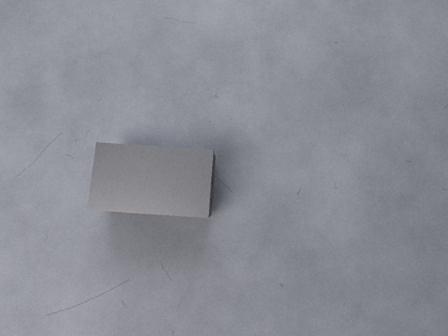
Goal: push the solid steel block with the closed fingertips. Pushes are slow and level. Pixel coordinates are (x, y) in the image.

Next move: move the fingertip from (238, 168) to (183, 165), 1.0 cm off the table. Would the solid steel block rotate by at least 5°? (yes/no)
yes
